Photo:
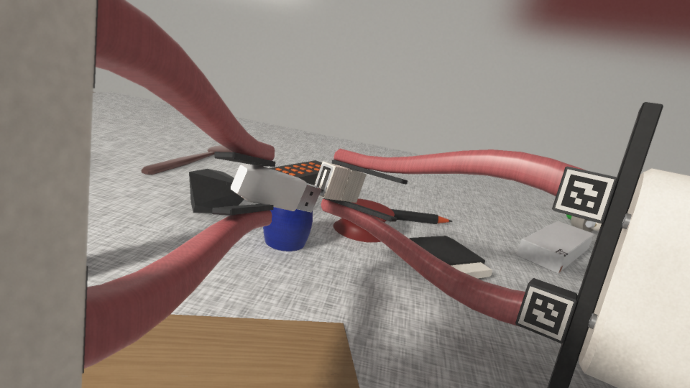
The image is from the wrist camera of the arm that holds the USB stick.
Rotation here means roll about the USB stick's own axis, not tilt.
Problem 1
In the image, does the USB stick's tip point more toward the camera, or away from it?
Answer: away

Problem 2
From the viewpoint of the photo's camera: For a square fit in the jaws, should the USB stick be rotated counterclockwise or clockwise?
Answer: counterclockwise

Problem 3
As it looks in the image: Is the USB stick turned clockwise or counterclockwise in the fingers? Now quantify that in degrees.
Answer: clockwise, 20°

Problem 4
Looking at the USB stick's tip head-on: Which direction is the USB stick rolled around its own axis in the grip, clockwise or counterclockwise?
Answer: counterclockwise

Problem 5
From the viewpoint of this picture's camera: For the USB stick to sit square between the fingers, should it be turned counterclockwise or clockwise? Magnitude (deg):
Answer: counterclockwise, 20°
